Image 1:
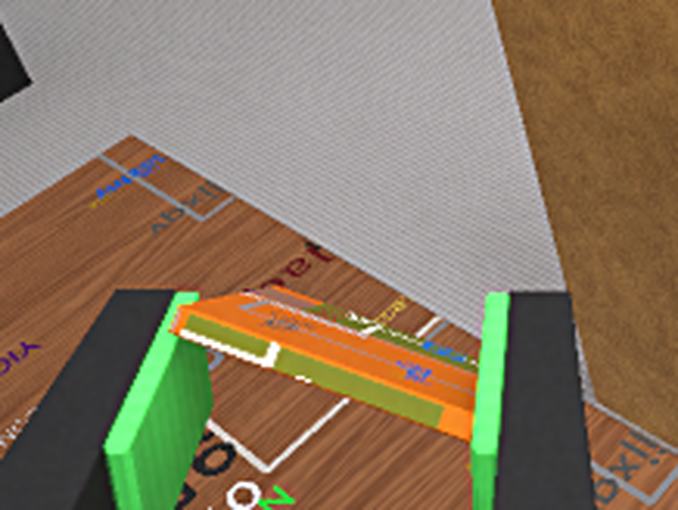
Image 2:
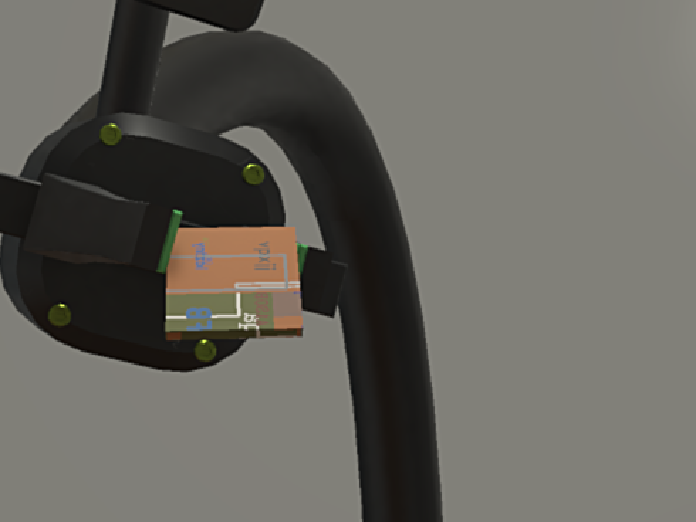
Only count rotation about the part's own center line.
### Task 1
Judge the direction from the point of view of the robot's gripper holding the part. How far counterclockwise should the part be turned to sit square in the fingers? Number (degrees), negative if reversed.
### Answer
19
